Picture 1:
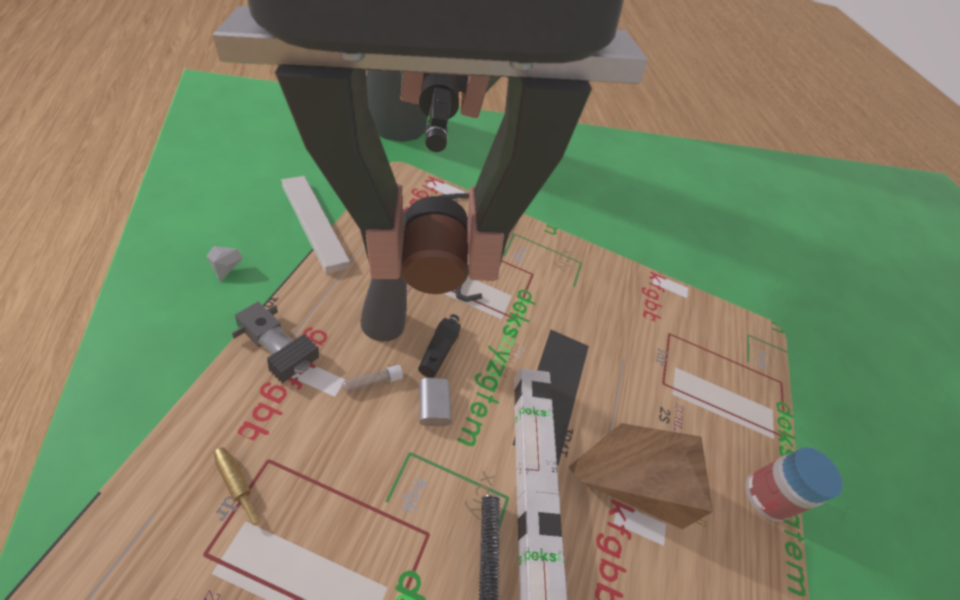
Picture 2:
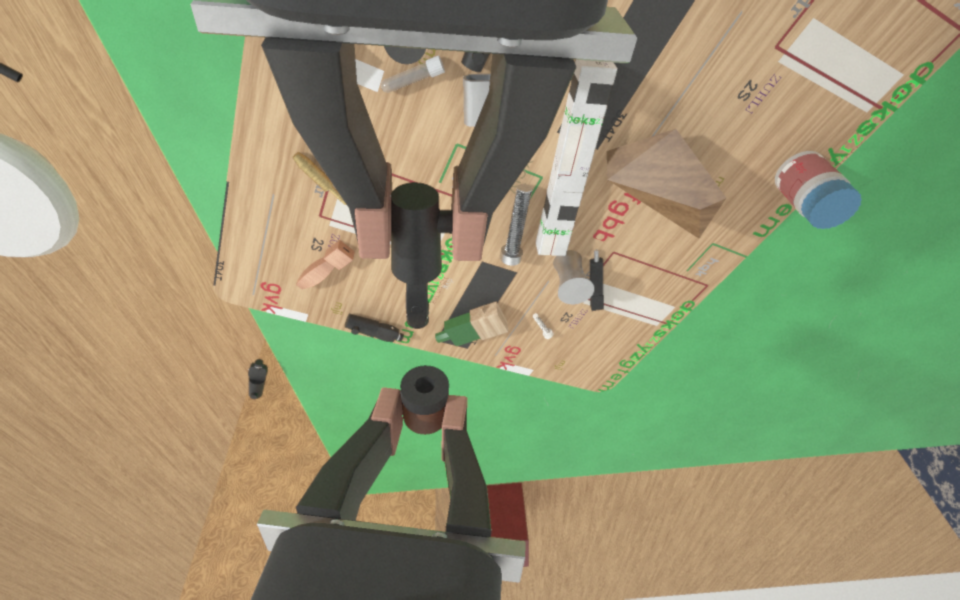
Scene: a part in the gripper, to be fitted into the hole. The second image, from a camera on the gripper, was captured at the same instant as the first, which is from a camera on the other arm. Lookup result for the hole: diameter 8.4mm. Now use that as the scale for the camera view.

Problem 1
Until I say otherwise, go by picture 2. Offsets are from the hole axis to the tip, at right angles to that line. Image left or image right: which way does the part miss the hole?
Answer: Image left
